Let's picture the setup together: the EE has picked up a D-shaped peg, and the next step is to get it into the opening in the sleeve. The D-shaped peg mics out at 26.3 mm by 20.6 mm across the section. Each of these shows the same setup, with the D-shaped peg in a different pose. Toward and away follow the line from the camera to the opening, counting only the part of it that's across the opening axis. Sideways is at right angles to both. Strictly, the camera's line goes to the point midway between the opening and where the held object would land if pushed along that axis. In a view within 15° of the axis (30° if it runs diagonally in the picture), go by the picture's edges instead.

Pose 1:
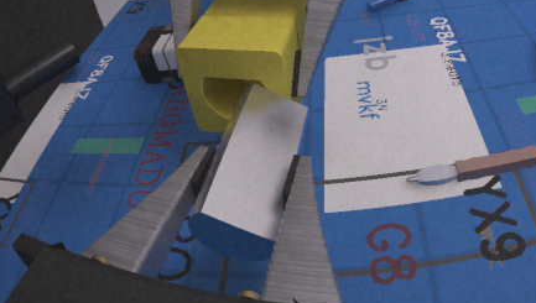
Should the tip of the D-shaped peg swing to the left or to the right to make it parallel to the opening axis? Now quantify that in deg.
0 degrees
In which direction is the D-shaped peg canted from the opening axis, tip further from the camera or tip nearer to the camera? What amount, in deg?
0 degrees
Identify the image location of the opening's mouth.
(234, 95)

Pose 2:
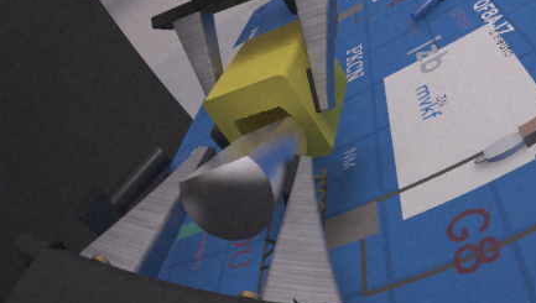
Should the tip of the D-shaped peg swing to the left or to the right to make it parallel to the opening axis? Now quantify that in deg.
Left, 8 degrees
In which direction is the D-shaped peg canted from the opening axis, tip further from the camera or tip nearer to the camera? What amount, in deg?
Further, 27 degrees
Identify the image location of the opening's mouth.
(266, 128)

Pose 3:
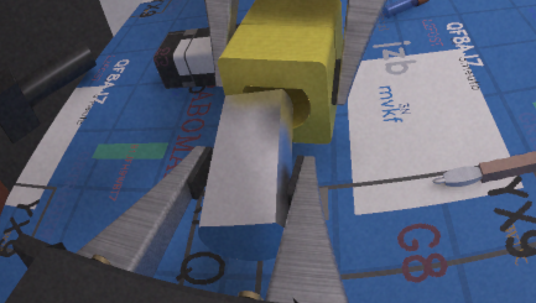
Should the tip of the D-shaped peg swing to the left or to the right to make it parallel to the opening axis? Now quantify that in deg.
Right, 9 degrees
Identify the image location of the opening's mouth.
(276, 104)

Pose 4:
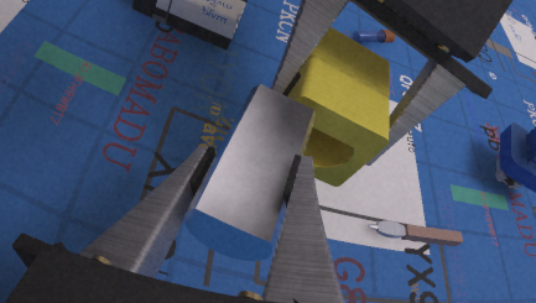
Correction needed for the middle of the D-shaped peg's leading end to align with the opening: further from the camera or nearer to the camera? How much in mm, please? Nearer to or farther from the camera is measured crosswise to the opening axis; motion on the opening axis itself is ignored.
Further, 18.0 mm
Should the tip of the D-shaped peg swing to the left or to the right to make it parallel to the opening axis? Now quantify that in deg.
Left, 4 degrees
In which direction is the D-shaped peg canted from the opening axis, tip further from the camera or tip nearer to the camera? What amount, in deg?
Further, 2 degrees
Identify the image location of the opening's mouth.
(320, 146)

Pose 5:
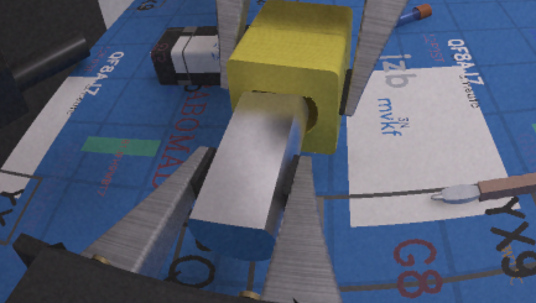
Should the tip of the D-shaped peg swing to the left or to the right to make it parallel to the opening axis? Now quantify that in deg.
Right, 1 degree
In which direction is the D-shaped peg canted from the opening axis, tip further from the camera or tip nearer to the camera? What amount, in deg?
Nearer, 1 degree
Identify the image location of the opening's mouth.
(282, 110)

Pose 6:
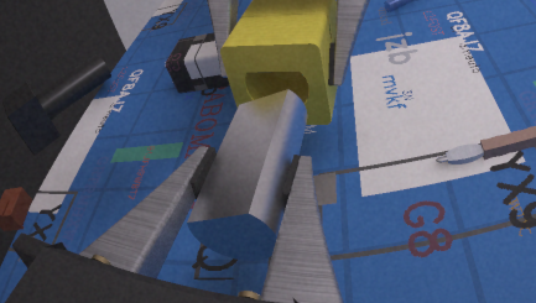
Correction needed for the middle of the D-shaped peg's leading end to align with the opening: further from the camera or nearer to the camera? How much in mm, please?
Further, 2.0 mm
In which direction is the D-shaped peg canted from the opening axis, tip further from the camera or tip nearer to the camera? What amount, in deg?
Further, 3 degrees
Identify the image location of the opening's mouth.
(276, 87)
